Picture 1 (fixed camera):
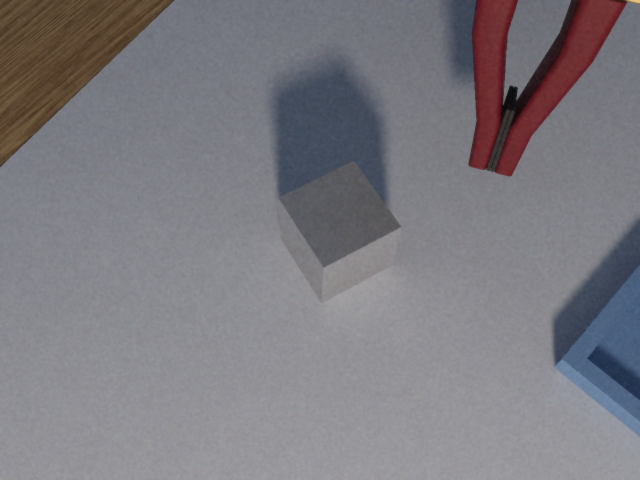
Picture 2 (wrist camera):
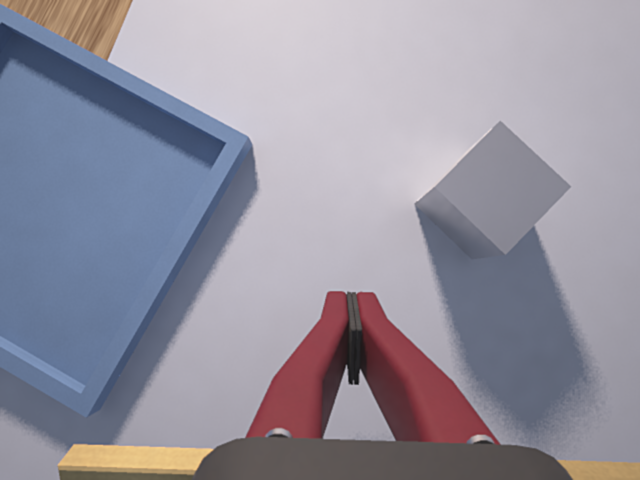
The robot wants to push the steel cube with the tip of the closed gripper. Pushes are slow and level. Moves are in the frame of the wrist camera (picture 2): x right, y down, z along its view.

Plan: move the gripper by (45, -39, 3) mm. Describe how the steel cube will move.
It slides along with almost no turn.

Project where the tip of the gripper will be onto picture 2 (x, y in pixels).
(468, 212)

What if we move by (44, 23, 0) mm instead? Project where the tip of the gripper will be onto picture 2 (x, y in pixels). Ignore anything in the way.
(468, 377)
